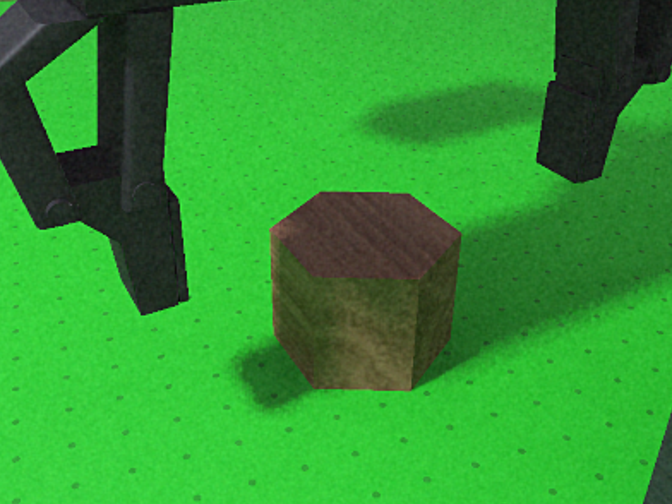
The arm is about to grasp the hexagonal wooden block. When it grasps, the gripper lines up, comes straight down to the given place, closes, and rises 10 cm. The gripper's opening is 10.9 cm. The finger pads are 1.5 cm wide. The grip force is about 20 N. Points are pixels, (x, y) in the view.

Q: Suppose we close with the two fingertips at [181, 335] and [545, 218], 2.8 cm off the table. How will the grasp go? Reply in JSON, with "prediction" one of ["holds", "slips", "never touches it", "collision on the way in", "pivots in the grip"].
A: {"prediction": "holds"}
